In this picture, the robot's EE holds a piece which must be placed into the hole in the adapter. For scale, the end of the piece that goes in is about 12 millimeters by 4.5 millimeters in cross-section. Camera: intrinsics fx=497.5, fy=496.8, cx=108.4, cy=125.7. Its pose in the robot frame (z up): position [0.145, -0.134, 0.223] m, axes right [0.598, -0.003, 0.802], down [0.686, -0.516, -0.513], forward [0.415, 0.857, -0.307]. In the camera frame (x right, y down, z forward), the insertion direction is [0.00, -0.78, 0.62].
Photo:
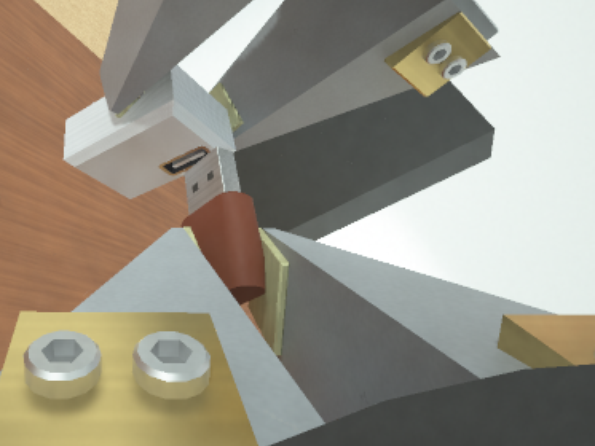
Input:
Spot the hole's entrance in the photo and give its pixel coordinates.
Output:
(186, 161)
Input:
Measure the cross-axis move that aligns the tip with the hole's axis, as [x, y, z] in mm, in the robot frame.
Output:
[12.0, 6.0, -10.6]
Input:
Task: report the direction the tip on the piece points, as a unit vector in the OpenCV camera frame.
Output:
[0.00, -0.78, 0.62]
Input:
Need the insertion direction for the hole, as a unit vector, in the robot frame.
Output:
[-0.28, 0.94, 0.21]
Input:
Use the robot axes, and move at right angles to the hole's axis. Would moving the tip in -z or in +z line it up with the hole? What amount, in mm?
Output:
-z, 10.6 mm
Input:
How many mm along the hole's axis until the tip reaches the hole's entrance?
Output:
11.9 mm
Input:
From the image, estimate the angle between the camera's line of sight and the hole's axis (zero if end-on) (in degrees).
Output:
56 deg
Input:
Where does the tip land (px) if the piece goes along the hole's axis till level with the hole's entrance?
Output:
(201, 120)
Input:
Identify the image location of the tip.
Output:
(207, 162)
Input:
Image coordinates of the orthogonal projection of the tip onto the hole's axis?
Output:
(191, 201)
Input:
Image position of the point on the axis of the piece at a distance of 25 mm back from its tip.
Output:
(224, 272)
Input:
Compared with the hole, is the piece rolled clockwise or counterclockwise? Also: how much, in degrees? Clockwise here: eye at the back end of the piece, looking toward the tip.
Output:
counterclockwise, 20 deg
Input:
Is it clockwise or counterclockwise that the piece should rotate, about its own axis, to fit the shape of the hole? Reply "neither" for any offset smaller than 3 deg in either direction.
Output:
clockwise
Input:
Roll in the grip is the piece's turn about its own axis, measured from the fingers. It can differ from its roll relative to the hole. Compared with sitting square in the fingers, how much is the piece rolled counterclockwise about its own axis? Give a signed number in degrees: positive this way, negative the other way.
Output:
-28
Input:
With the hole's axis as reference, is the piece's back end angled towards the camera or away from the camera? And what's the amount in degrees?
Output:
0 deg
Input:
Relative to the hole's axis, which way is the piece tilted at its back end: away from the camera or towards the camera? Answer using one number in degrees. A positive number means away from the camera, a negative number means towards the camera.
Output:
0
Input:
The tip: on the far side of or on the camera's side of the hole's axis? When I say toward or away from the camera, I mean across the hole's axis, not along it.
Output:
camera's side
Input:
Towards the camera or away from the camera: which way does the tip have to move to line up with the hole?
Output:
away
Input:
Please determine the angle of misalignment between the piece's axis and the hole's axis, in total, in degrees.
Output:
0 deg
